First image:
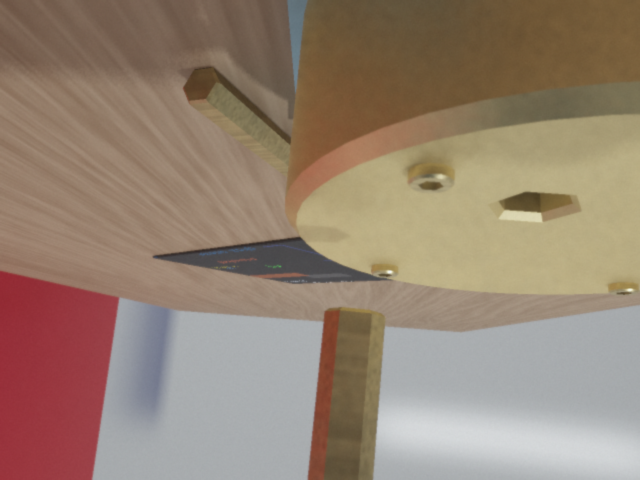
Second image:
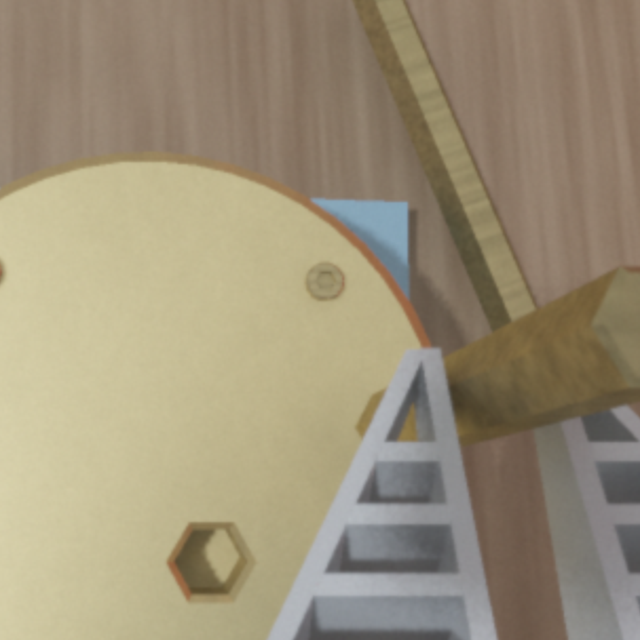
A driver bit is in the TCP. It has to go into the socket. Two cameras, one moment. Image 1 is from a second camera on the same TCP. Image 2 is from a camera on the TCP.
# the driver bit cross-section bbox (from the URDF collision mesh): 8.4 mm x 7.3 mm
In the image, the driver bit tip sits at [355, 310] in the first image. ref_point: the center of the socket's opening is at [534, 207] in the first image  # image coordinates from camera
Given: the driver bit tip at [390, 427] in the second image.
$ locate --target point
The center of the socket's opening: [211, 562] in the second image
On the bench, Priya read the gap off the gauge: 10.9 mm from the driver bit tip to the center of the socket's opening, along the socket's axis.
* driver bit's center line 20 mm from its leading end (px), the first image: [341, 464]
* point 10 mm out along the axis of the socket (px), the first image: [537, 293]
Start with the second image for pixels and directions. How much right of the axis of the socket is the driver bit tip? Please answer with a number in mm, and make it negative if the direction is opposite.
19.2
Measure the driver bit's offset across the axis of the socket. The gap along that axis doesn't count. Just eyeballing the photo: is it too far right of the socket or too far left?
It's too far right.
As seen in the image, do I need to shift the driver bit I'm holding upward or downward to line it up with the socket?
downward
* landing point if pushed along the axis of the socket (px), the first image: [359, 235]
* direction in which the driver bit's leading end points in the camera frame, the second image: [-0.12, 0.18, 0.97]
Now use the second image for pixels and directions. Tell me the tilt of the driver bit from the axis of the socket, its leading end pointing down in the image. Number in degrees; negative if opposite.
3
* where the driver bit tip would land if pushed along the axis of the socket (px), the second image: [369, 431]
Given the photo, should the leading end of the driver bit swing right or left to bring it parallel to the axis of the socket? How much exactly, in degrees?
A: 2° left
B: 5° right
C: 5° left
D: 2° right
D
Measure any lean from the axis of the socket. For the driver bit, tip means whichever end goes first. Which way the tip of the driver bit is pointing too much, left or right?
It points too much to the left.
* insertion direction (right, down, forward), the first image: [0.08, -0.96, 0.28]
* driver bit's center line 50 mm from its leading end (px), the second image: [576, 357]
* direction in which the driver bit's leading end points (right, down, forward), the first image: [0.10, -0.97, 0.22]
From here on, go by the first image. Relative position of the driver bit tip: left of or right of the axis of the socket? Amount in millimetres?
left, 21.7 mm
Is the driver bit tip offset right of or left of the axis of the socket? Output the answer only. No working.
left
